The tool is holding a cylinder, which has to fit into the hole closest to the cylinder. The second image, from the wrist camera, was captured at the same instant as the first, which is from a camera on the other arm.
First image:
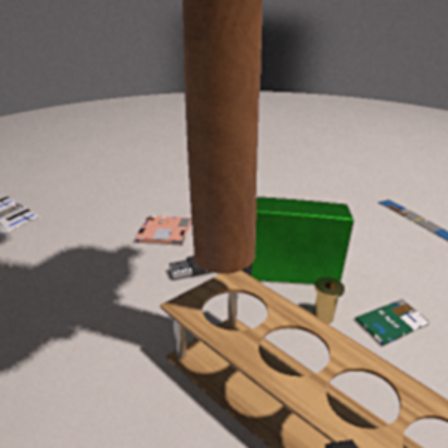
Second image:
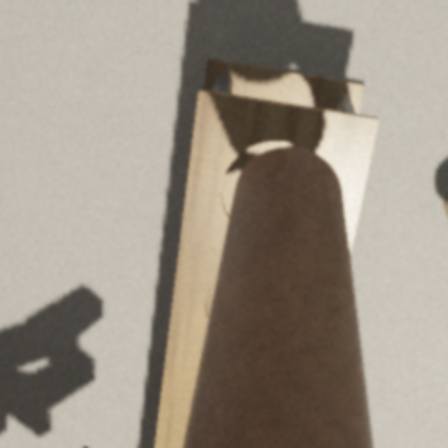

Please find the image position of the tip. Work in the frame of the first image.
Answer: (224, 259)

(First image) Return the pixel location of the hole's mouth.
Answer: (235, 308)

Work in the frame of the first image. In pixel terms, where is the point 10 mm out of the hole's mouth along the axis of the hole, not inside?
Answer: (235, 290)

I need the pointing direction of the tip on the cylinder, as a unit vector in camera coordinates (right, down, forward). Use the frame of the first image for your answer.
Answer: [-0.02, 0.75, 0.66]

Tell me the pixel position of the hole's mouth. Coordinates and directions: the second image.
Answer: (276, 193)

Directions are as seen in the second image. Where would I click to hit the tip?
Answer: (289, 194)

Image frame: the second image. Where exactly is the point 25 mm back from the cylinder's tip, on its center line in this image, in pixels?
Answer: (287, 239)

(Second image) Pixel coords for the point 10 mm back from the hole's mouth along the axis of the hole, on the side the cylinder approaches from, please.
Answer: (277, 209)

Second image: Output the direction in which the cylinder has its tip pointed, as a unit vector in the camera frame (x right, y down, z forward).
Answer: [-0.09, -0.39, 0.92]

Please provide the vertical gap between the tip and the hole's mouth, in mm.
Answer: 20.7

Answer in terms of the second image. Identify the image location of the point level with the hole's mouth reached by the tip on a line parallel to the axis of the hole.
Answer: (287, 163)

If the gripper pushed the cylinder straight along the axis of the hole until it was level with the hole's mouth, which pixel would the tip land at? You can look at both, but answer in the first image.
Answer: (223, 298)

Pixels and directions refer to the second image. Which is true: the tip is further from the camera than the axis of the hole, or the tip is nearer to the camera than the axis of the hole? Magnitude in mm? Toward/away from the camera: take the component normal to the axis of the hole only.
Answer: 8.4 mm nearer

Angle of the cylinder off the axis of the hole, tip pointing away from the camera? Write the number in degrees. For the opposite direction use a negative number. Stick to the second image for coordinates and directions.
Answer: 1

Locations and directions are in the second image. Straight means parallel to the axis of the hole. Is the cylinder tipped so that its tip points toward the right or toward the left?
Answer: Its tip points toward the right.
